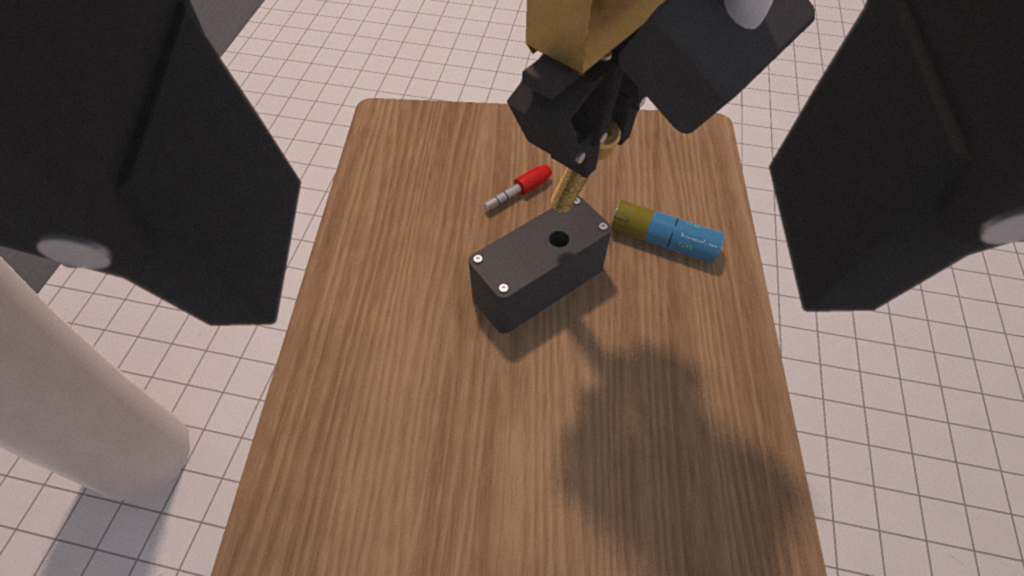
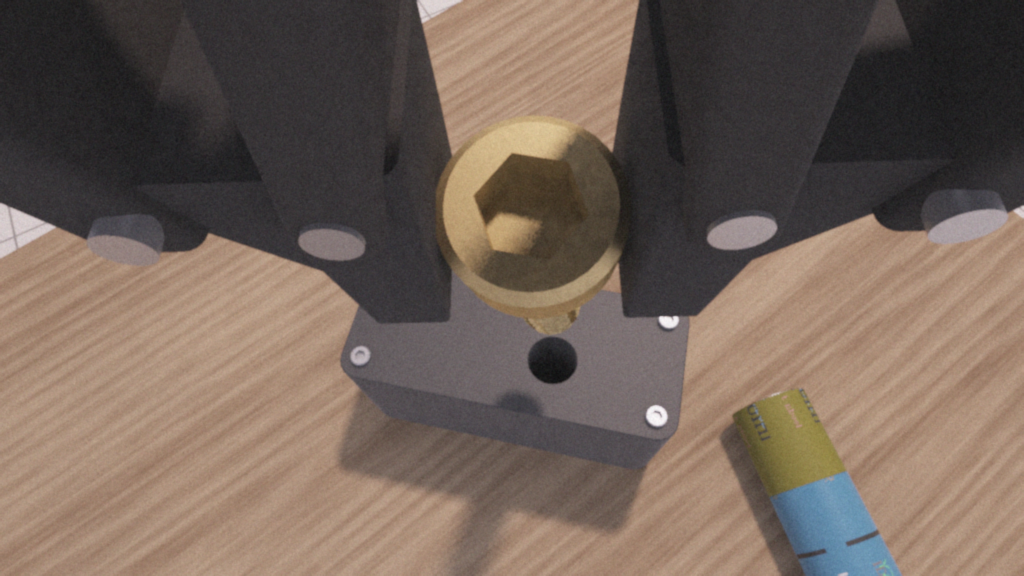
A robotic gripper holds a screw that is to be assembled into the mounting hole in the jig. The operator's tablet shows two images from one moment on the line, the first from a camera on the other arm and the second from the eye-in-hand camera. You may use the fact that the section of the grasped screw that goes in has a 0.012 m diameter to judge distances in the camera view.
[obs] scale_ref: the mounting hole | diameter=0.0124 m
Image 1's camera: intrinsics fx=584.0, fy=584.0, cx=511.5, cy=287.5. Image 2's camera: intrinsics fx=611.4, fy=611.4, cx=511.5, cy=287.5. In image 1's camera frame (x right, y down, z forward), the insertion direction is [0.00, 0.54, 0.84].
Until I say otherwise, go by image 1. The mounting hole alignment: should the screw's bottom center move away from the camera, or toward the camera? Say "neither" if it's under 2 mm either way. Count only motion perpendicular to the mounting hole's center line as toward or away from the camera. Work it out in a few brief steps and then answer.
Image 1: bottom at [561, 203], mounting hole at [559, 239]
Image 2: bottom at [550, 305], mounting hole at [552, 359]
Let g be the gap along the axis, d the offset away from image 1's camera, and s the offset to the right in image 1
s ≈ -1.0 mm
In image 1 it looks 19.4 mm out along the axis: 0.62 g + 0.79 d = 19.4
In image 2 it looks -0.9 mm across the axis (right is positive): 0.8 d + 0.61 s = -0.9
Solving: g = 31.8 mm, d = -0.4 mm
So: neither
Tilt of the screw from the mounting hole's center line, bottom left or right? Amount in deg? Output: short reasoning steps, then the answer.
Bottom at [561, 203]
20 mm back along its center line: [571, 184]
If it were straight, that would be at [564, 177]
The difference has a component of 8.0 px right
At about 1.96 px/mm, that's 8.0 / 1.96 = 4.1 mm
Its rear end leans asin(4.1 / 20) = 12° that way, so its bottom points left
So: left, 12 deg
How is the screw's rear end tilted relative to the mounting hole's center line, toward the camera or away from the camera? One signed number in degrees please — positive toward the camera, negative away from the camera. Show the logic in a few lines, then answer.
Bottom at [561, 203]
20 mm back along its center line: [571, 184]
If it were straight, that would be at [564, 177]
The difference has a component of 5.4 px toward the camera
At about 1.44 px/mm, that's 5.4 / 1.44 = 3.8 mm
Its rear end leans asin(3.8 / 20) = 11° that way, so its bottom points away from the camera
So: 11
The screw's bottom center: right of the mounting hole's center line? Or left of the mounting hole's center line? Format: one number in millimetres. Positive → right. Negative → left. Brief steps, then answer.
Bottom at [561, 203], mounting hole at [559, 239]
Gap along the axis ≈ 32.0 mm
Pushed straight in, it lands at [557, 239]
Its miss has a component of 1.8 px left
Scale that way ≈ 1.71 px/mm
Offset = 1.8 / 1.71 = 1.1 mm
So: -1.1
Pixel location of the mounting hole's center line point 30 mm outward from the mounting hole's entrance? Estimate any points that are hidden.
[562, 205]
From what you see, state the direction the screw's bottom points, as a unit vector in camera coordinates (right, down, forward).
[-0.18, 0.34, 0.92]
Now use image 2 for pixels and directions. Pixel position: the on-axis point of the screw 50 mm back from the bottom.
[538, 248]
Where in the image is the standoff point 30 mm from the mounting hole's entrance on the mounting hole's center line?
[554, 312]
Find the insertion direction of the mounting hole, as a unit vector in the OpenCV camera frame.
[0.05, 0.43, 0.90]
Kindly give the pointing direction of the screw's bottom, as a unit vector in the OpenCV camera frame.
[0.09, 0.16, 0.98]
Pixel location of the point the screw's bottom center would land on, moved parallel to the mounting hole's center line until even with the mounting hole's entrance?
[548, 357]
